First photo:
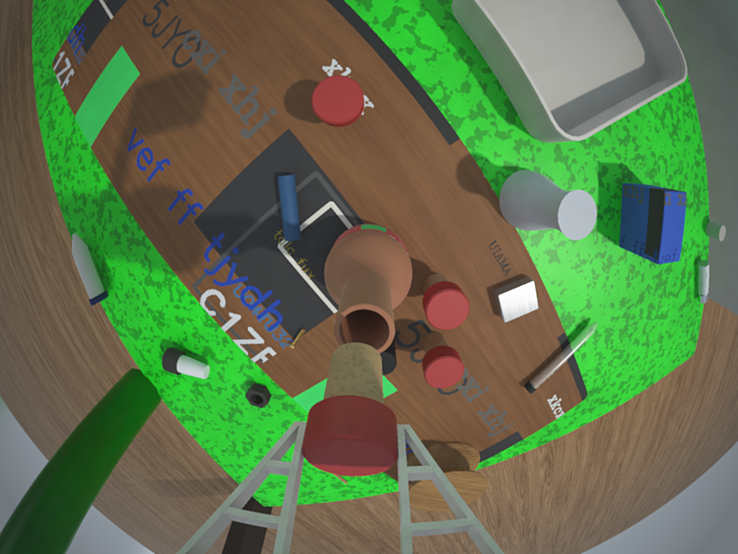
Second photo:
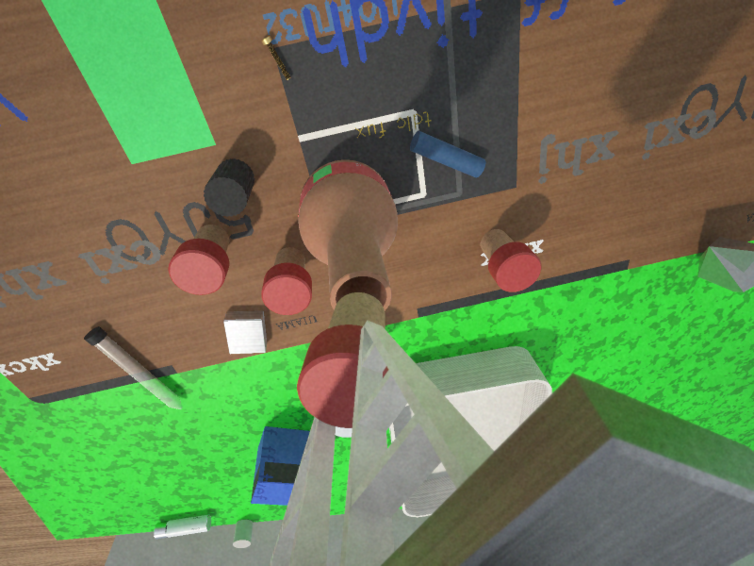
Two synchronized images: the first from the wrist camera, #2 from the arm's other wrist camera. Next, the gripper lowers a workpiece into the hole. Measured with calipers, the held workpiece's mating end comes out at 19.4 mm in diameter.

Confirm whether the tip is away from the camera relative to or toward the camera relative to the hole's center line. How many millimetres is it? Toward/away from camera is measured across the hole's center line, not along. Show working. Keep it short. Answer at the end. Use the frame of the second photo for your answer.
The second photo: tip at [359, 314], hole at [361, 297]
The first photo: tip at [356, 360], hole at [364, 331]
Let g be the gap along the axis, d the offset away from the second photo's camera, and s the offset to the right in the second photo
s ≈ -1.7 mm
In the second photo it looks 5.7 mm out along the axis: 0.59 g + 0.81 d + 0.01 s = 5.7
In the first photo it looks 10.6 mm out along the axis: 0.5 g - 0.52 d - 0.69 s = 10.6
Solving: g = 14.9 mm, d = -3.8 mm
Answer: toward, 3.8 mm
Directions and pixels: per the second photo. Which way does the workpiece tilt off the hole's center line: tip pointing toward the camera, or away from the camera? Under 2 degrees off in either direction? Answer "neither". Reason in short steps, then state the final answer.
If it were straight, the workpiece would be seen about 39° from end-on
It's seen about 33° from end-on
Its rear end leans 39 - 33 = 6° toward the camera, so its tip points away from the camera
Answer: away
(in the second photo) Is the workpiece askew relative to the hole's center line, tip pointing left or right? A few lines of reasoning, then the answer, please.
Tip at [359, 314]
30 mm back along its center line: [350, 370]
If it were straight, that would be at [369, 377]
The difference has a component of 17.5 px left
At about 3.44 px/mm, that's 17.5 / 3.44 = 5.1 mm
Its rear end leans asin(5.1 / 30) = 10° that way, so its tip points right
Answer: right
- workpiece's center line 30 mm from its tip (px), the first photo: [351, 432]
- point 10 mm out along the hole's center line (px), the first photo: [363, 345]
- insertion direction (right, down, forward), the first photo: [0.01, -0.34, 0.94]
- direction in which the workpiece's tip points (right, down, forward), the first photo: [0.01, -0.53, 0.85]
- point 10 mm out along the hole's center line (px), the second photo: [364, 313]
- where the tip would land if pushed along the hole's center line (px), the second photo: [355, 290]
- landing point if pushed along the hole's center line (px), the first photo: [358, 339]
